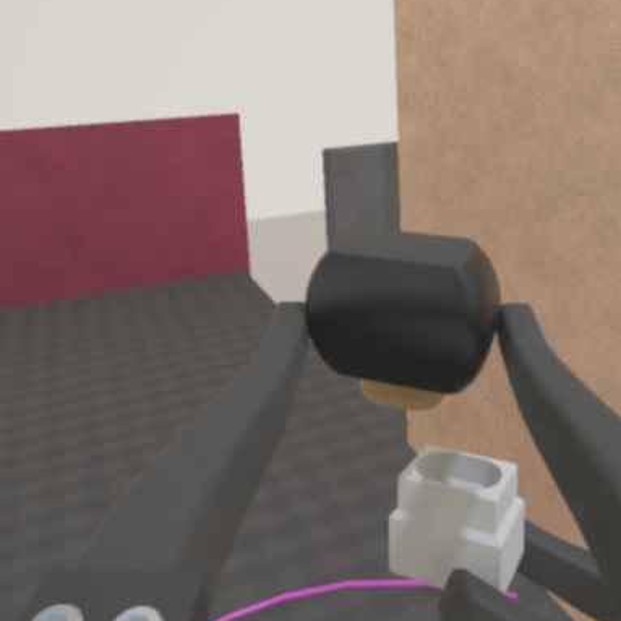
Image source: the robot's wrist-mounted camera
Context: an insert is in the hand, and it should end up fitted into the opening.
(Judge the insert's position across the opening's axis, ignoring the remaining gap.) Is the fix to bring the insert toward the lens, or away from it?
Away from the lens, 5 mm.

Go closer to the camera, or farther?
Farther.

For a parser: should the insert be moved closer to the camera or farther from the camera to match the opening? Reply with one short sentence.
It should be moved farther from the camera.

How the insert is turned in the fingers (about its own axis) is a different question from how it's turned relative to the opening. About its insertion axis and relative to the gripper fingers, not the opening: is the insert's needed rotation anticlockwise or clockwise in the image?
anticlockwise

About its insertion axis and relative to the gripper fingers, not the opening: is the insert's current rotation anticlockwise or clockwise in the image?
clockwise

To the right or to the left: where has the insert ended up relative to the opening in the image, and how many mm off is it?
To the left, 13 mm

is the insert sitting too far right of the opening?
no

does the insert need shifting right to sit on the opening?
yes

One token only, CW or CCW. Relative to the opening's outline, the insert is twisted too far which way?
CCW

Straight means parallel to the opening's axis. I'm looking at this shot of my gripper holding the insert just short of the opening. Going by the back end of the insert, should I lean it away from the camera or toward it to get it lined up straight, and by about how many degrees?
Away from the camera, 11°

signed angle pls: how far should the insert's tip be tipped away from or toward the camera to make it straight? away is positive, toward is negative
-11°
